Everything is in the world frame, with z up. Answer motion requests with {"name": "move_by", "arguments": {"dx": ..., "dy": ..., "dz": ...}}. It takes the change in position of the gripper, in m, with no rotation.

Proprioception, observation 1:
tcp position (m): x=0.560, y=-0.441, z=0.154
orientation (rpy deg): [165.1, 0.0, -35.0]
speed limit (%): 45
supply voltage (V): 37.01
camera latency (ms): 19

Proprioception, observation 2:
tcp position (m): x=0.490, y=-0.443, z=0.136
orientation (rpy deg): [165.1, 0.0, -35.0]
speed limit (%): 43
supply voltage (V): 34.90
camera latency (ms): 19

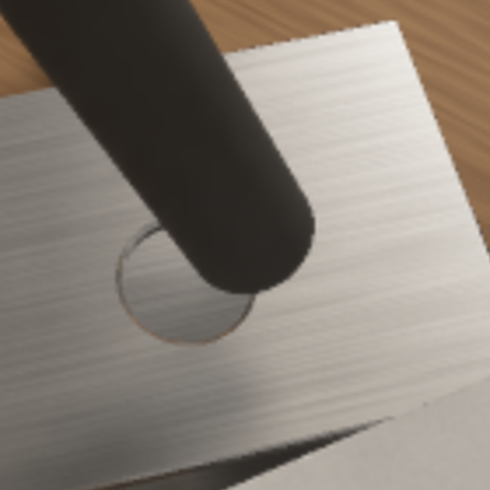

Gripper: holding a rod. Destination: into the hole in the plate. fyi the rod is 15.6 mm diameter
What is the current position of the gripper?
x=0.490, y=-0.443, z=0.136

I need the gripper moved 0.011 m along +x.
{"name": "move_by", "arguments": {"dx": 0.011, "dy": 0.000, "dz": 0.000}}

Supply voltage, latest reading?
34.90 V
